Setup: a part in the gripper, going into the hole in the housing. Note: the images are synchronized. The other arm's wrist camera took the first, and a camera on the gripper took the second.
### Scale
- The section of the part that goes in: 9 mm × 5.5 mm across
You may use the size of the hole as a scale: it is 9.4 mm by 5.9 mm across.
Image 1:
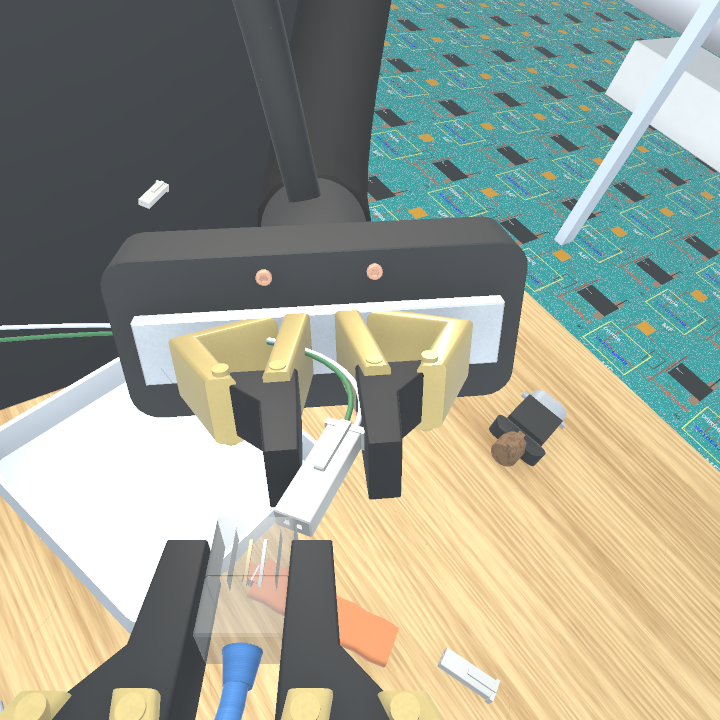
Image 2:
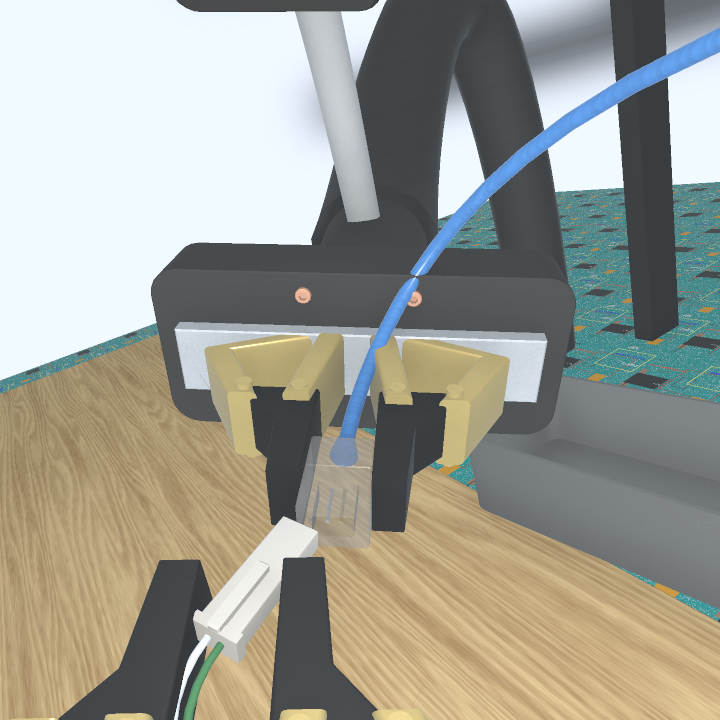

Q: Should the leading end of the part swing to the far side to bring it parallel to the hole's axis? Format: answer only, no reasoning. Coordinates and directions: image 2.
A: yes

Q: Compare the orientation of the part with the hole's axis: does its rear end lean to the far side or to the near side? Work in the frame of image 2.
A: far side

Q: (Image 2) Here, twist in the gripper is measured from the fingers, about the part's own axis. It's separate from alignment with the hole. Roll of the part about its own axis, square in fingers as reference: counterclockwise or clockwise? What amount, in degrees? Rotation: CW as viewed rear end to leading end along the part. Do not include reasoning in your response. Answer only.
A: clockwise, 2°

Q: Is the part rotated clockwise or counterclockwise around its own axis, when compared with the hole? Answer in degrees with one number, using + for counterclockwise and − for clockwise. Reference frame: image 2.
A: -2

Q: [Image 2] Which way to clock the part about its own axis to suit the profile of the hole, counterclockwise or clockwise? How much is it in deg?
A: counterclockwise, 2°

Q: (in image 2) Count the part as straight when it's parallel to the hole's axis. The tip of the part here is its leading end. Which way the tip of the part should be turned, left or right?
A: It should be turned to the left.

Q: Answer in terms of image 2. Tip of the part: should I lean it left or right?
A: Left.
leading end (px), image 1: (292, 524)
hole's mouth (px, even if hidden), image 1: (259, 534)
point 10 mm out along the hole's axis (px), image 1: (265, 494)
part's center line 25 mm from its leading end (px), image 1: (340, 442)
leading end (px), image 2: (301, 531)
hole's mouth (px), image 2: (333, 526)
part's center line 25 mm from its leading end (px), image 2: (228, 622)
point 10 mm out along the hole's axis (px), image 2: (327, 563)
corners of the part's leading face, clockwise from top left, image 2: (283, 514), (318, 530), (318, 548), (284, 532)
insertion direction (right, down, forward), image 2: [0.08, -0.51, 0.86]
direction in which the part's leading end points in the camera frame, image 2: [0.46, -0.46, 0.76]
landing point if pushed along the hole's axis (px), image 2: (302, 523)
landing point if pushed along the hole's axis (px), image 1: (291, 533)

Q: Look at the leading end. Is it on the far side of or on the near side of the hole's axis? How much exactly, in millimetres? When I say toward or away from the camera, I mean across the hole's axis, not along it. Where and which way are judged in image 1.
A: near side, 1.5 mm

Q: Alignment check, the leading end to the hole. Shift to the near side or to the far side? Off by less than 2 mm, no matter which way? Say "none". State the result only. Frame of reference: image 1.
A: none
